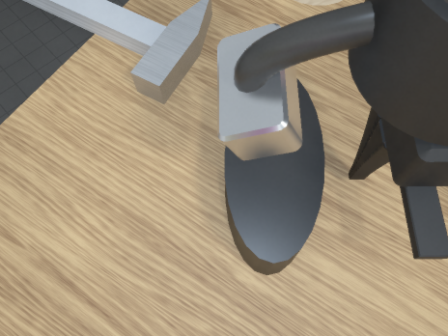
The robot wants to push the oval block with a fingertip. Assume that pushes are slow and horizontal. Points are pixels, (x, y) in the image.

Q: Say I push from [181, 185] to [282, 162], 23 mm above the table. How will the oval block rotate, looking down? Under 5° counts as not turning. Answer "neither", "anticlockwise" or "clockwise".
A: neither

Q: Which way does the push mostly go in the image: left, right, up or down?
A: right
